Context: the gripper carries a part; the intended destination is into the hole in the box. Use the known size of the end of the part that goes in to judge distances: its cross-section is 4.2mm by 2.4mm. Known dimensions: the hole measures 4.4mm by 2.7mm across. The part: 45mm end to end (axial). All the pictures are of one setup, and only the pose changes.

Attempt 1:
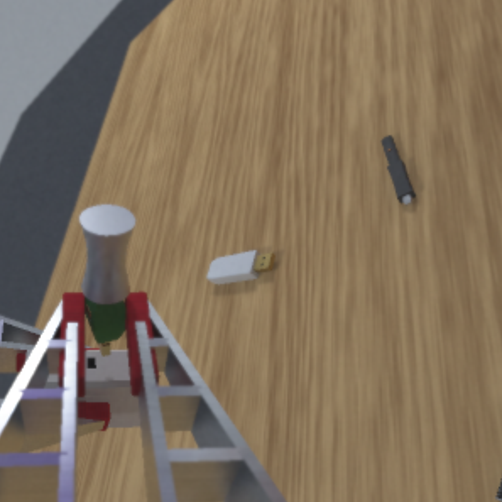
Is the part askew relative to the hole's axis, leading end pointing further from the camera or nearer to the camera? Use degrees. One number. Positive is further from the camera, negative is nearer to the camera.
-2
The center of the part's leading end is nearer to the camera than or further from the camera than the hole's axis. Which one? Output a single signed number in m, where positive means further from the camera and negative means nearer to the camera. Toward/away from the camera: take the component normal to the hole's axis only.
+0.0002
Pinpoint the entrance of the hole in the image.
(91, 362)

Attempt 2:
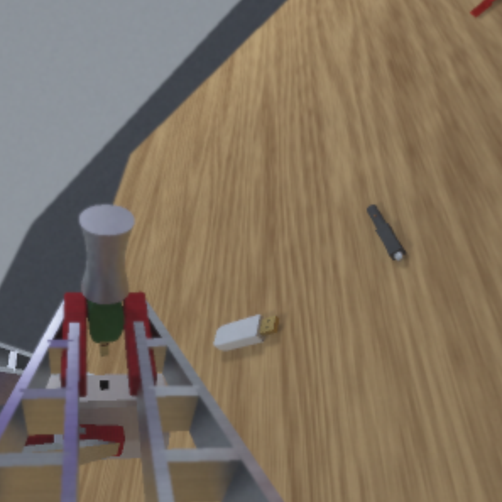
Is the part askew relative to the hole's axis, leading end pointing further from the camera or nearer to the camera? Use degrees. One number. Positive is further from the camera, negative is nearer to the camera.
+11
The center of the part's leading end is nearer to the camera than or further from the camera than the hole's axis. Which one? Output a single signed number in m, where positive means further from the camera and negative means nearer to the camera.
+0.0021
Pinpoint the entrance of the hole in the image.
(104, 385)

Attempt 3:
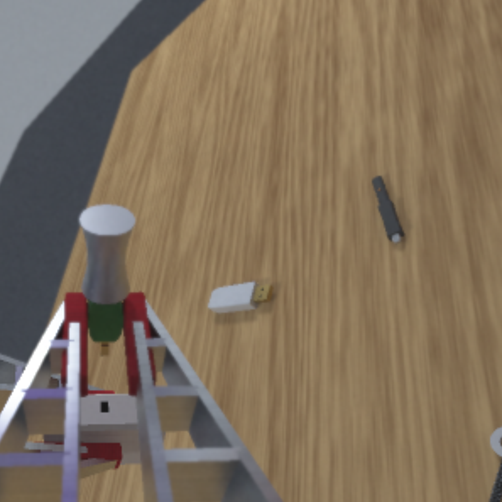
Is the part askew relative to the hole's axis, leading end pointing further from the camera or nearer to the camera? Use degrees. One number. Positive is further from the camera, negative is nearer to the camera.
0
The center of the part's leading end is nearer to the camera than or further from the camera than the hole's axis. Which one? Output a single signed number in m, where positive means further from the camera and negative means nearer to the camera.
+0.0017
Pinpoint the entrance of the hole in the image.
(104, 406)

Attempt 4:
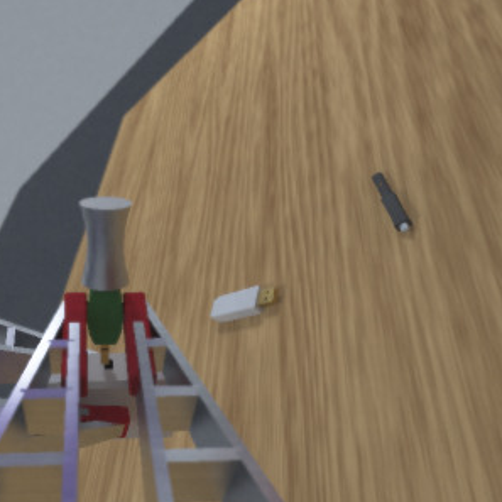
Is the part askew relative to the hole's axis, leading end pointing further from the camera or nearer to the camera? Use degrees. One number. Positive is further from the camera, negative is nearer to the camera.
-10
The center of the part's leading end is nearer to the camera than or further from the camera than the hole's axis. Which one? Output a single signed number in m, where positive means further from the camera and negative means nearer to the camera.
-0.0012
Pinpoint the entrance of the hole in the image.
(108, 364)

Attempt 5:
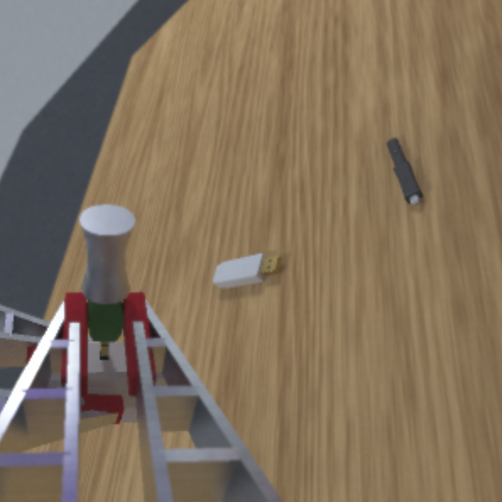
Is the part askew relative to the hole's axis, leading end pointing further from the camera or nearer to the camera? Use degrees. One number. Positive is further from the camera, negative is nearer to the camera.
0
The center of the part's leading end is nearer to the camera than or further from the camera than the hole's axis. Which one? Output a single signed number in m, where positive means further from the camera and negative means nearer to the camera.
0.0000
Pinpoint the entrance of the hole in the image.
(104, 354)

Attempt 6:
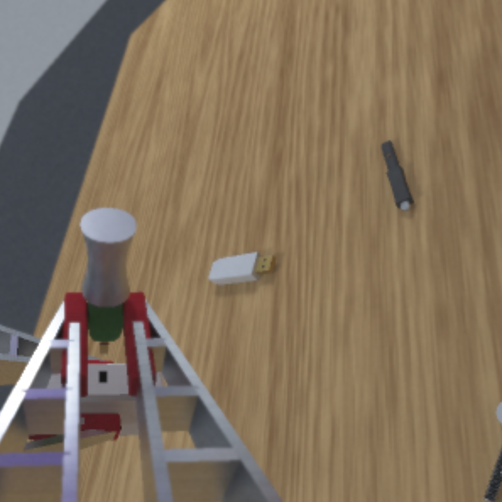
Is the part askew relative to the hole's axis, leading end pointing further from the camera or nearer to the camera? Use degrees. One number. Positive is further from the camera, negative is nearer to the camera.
0
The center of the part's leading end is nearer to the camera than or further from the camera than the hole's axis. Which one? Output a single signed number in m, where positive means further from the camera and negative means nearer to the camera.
+0.0001
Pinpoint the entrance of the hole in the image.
(102, 376)

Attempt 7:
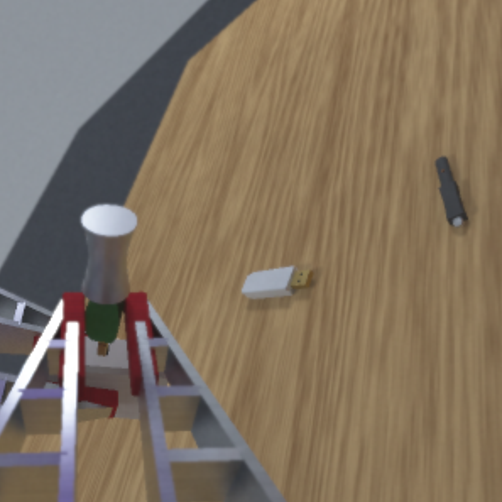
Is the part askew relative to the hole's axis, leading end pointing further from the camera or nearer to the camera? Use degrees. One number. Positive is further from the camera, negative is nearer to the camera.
0
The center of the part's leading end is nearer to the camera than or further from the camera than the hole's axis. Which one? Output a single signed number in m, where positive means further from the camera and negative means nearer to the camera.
-0.0040
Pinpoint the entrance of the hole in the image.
(104, 349)

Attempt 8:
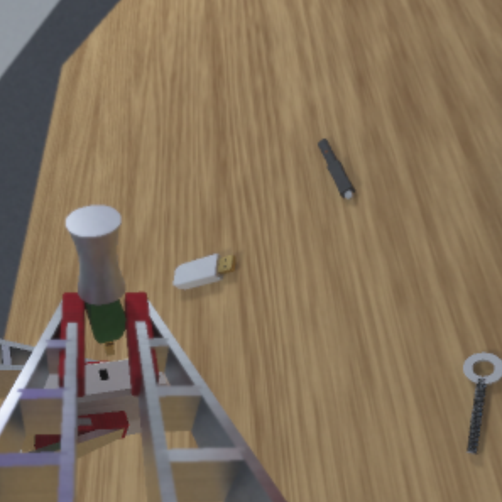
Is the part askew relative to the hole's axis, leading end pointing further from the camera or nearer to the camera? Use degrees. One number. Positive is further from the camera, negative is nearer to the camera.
+1
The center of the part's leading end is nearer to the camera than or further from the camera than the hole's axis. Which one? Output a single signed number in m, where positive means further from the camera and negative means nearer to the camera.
-0.0005
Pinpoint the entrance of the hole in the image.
(103, 374)
